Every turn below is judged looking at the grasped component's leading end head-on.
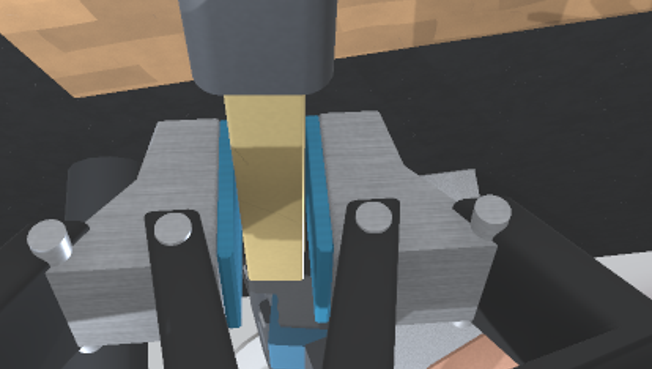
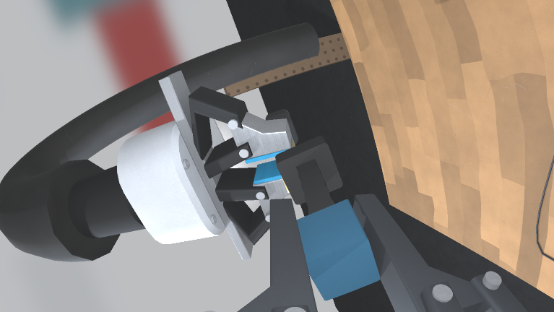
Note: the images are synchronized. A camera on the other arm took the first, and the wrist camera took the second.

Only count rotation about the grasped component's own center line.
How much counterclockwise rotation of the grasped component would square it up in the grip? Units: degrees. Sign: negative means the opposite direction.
23.9
